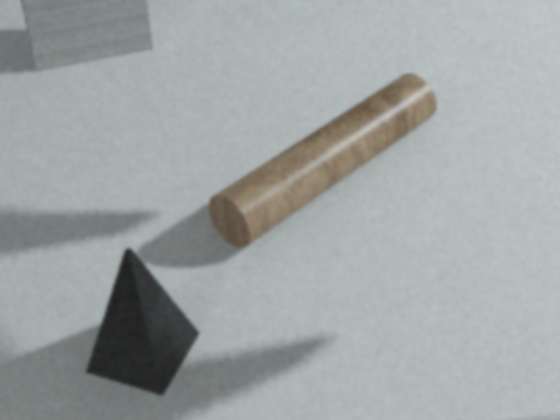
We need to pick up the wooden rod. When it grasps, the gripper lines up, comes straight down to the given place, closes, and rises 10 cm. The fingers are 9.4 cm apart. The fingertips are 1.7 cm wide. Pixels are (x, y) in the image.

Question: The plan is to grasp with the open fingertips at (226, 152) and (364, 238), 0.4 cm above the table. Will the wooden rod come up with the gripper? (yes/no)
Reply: yes
